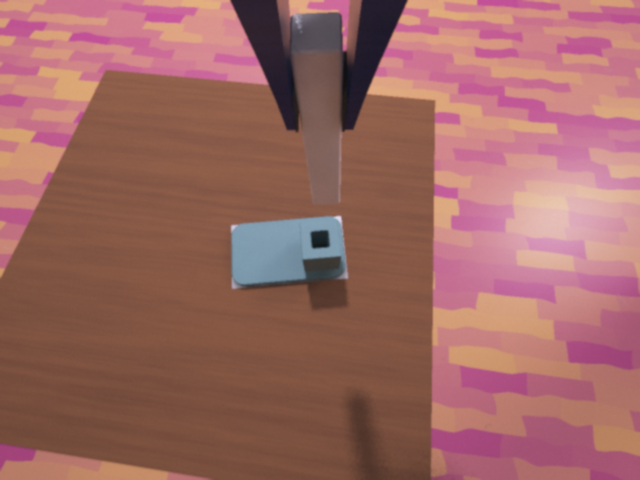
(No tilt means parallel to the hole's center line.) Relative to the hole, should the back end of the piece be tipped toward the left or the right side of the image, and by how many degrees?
Toward the right side, 2 degrees

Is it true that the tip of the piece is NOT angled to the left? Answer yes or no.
yes

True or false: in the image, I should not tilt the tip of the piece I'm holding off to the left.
False

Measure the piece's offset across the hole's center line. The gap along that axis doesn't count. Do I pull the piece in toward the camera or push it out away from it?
Push it out away from the camera, 6 mm.

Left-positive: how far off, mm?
-3 mm
